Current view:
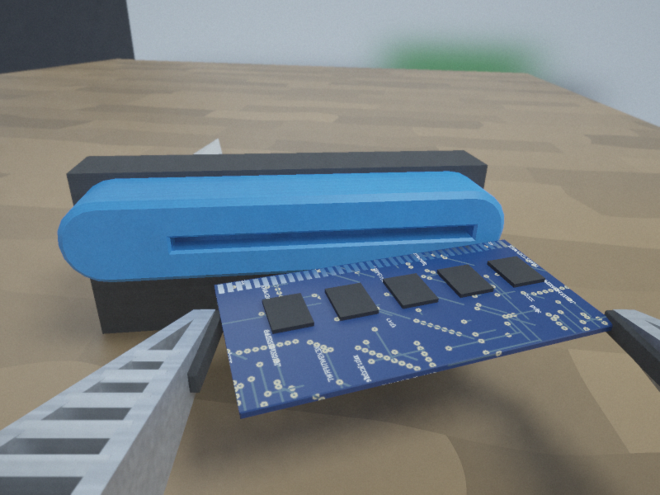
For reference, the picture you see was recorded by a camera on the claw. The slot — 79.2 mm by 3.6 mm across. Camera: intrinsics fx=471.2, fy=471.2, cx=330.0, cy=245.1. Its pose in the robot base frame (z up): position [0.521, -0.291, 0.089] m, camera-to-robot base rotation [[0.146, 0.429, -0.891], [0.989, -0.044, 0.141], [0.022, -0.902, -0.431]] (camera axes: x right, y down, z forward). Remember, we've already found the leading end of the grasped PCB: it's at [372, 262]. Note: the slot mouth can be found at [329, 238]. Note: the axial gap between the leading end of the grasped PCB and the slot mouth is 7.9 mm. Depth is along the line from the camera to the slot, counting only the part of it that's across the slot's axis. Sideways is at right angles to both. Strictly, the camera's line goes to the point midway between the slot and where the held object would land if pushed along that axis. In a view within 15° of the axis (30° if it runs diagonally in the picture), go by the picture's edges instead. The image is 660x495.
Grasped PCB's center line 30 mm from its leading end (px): [430, 339]
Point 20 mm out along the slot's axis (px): [342, 276]
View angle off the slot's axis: 26°
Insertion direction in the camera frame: [-0.15, -0.43, 0.89]
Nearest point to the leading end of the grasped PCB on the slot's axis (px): [333, 252]
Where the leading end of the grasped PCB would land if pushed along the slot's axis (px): [365, 248]
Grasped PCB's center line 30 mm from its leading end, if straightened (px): [407, 334]
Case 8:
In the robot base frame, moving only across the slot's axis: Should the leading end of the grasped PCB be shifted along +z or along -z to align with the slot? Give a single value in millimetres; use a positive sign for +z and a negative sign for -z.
3.3
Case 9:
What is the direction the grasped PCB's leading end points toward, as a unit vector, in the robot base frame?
[-0.98, -0.17, 0.07]
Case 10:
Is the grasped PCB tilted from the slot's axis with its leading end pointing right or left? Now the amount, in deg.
Left, 8°
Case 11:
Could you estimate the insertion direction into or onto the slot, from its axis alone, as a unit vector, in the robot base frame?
[-1.00, 0.00, 0.00]
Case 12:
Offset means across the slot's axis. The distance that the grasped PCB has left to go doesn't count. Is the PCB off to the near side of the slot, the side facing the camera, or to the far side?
far
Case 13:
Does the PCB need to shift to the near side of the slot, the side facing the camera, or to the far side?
near
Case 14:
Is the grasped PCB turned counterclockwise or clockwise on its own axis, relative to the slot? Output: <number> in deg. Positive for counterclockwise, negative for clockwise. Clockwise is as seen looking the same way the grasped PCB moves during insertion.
1
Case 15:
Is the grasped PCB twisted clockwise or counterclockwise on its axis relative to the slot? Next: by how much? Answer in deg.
Counterclockwise, 1°
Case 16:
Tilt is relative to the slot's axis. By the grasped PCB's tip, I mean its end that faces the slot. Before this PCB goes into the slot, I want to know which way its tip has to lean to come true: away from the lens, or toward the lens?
Away from the lens
